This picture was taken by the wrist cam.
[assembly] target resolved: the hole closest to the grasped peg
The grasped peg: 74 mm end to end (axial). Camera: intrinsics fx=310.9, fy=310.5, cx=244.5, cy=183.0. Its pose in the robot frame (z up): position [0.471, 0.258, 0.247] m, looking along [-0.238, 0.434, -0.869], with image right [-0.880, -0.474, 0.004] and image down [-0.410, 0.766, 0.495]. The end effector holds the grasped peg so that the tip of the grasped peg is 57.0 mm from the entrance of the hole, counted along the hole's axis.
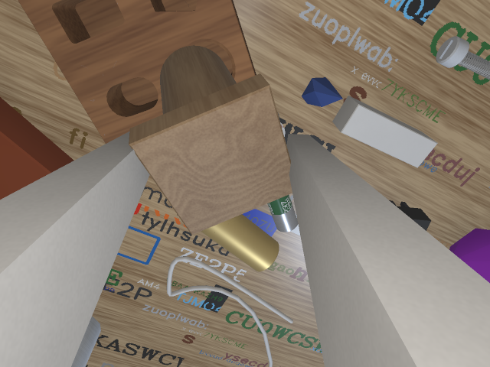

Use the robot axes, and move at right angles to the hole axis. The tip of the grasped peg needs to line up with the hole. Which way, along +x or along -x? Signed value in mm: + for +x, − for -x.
-1.7
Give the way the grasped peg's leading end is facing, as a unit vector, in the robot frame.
[0.28, -0.01, -0.96]
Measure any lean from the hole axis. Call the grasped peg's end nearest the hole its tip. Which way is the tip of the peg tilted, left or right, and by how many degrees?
Left, 13.7 degrees
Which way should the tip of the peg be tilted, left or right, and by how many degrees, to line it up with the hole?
Right, 13.7 degrees
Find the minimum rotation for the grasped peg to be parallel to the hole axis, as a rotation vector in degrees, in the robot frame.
[1, 16, 0]
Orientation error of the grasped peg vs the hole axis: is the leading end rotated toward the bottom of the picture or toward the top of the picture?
up
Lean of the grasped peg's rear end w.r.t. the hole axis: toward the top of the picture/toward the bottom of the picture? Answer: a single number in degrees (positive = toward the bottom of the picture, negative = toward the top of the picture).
8.3
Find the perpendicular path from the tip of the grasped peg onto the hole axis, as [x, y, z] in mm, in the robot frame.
[-1.7, 4.0, 0.0]
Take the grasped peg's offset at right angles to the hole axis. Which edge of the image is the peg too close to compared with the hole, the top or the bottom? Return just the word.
top
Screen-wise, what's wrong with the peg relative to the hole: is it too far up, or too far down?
It's too far up on the screen.
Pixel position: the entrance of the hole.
(207, 69)
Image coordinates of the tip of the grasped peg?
(195, 81)
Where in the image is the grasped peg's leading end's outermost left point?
(160, 84)
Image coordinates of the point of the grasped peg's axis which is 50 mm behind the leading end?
(212, 132)
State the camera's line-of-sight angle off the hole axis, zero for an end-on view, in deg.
11.4°
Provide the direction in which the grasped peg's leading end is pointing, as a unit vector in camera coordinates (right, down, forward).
[-0.24, -0.60, 0.76]
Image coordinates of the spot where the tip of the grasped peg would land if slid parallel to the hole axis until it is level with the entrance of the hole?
(207, 62)
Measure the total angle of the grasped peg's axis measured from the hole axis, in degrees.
16.1°
